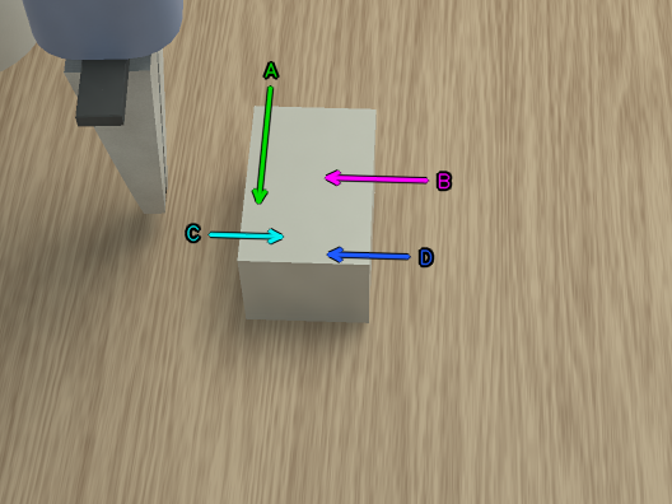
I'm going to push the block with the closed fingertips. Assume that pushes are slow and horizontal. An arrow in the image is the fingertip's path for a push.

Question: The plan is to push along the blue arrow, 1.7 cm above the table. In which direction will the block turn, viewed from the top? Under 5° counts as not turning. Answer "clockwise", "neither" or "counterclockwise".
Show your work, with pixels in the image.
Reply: The push goes from (407, 256) to (330, 254).
In the image, it goes mostly left.
The center of mass is at (311, 213). Projected to the push's height, it's at (311, 221).
The push's line passes below the center of mass.
Pushing left, below the center of mass, turns it clockwise.
Answer: clockwise
